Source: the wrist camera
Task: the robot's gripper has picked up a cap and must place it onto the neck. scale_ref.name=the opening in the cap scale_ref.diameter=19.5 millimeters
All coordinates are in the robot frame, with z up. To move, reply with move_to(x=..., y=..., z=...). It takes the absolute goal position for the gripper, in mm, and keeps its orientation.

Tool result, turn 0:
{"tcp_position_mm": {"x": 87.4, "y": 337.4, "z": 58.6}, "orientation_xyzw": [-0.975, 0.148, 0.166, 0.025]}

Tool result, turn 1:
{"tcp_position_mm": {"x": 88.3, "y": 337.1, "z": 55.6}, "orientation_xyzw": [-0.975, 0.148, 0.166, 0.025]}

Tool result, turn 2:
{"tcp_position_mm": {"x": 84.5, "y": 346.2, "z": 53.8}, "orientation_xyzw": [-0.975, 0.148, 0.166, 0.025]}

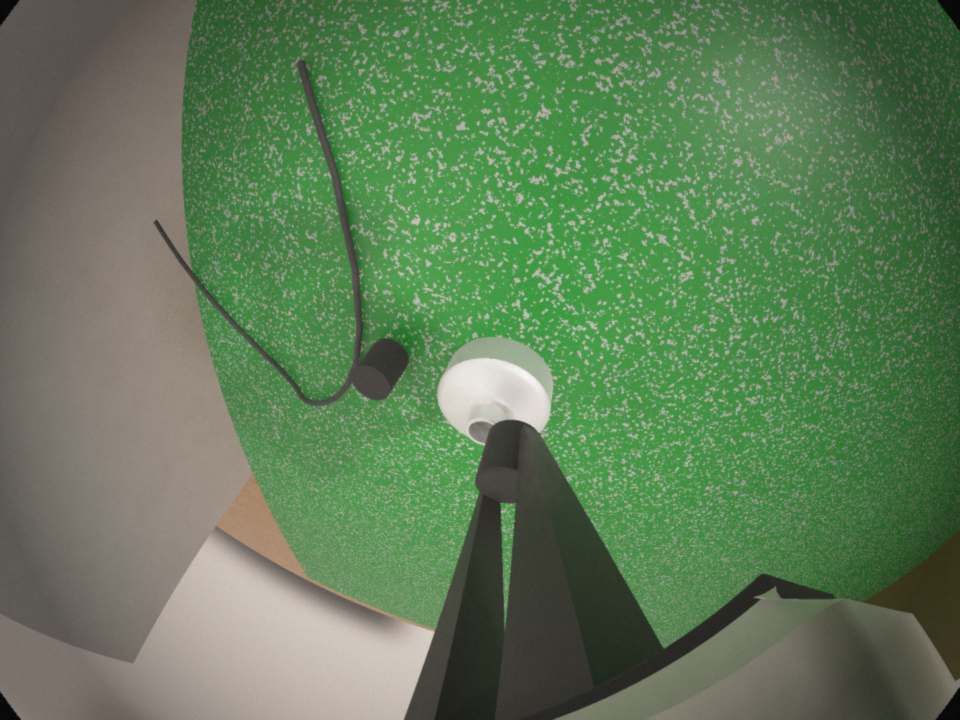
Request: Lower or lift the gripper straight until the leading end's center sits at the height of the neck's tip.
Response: move_to(x=84.5, y=346.2, z=47.0)
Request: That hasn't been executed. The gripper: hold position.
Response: move_to(x=84.5, y=346.2, z=53.8)
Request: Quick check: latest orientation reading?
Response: [-0.975, 0.148, 0.166, 0.025]
